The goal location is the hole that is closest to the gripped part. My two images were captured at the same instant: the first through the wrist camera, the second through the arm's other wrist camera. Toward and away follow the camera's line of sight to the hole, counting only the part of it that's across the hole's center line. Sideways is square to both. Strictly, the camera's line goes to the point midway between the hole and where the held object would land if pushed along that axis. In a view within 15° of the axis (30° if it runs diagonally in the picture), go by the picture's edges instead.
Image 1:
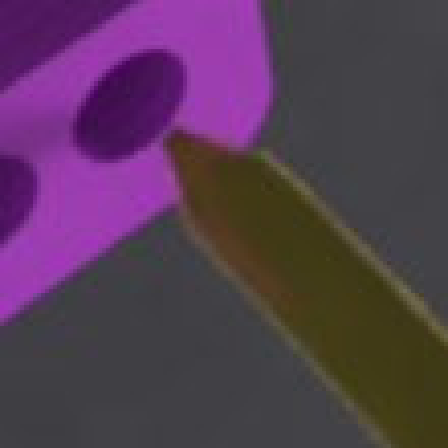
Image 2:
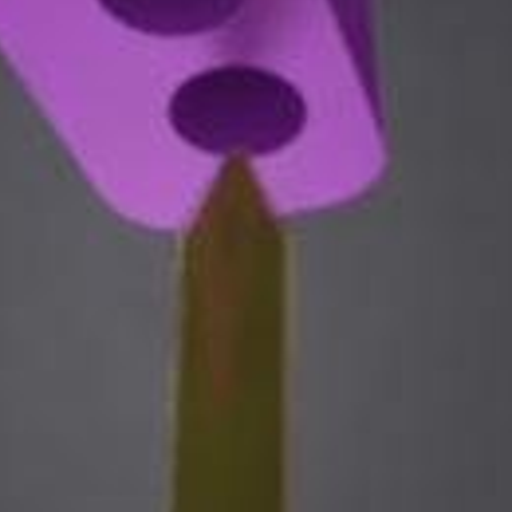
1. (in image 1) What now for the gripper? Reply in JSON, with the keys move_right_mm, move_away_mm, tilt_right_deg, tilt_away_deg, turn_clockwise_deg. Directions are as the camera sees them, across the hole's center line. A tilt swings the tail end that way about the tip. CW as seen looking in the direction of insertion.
{"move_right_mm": -0.8, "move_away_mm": -0.9, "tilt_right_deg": 0, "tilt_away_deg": 0, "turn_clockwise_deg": 0}
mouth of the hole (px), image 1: (131, 107)
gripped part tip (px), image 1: (168, 134)
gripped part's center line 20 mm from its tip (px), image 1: (276, 242)
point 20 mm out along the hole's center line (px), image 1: (235, 211)
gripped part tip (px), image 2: (235, 157)
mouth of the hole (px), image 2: (237, 113)
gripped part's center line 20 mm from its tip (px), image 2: (233, 298)
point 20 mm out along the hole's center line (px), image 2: (236, 248)
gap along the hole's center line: 5.9 mm
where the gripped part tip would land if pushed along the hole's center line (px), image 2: (236, 120)
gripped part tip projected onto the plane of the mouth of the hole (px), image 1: (139, 105)
